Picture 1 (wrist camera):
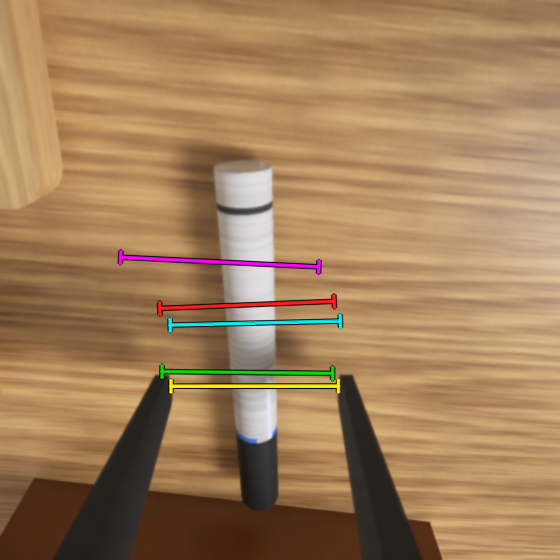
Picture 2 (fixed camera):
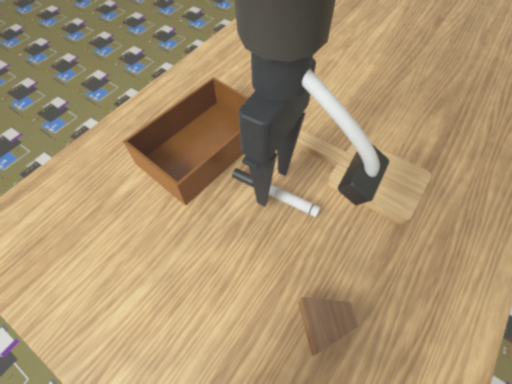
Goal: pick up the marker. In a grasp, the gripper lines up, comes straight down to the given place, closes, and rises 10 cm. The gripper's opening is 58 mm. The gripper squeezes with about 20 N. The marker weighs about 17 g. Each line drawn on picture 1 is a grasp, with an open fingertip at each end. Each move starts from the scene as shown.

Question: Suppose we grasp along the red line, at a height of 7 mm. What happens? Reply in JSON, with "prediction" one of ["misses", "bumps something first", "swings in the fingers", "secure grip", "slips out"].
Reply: {"prediction": "secure grip"}

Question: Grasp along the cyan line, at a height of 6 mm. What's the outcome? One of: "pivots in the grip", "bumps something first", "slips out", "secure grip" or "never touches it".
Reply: secure grip
